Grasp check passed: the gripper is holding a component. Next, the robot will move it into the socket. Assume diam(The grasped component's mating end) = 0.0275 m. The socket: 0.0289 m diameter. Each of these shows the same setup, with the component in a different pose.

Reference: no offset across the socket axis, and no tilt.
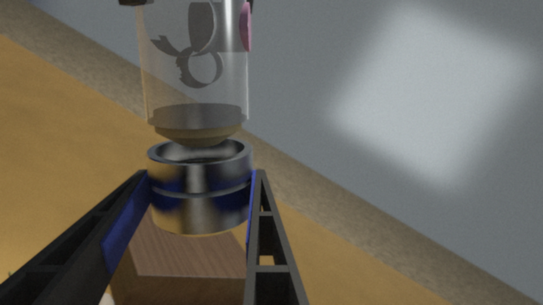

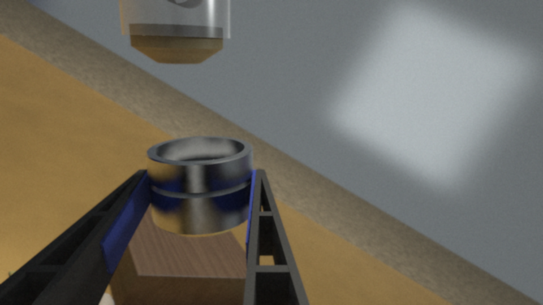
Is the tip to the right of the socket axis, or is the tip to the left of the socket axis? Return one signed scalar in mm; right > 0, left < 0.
-5.0
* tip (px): [179, 62]
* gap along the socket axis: 27.1 mm

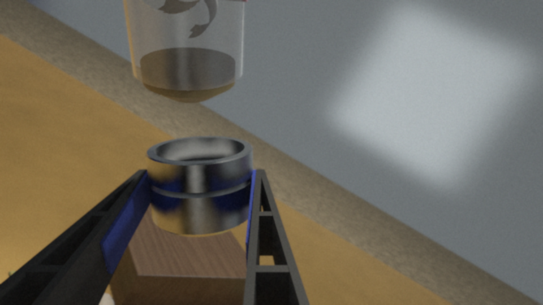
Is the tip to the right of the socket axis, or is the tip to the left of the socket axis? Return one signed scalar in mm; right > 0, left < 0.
-2.0
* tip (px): [190, 94]
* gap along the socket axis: 17.6 mm
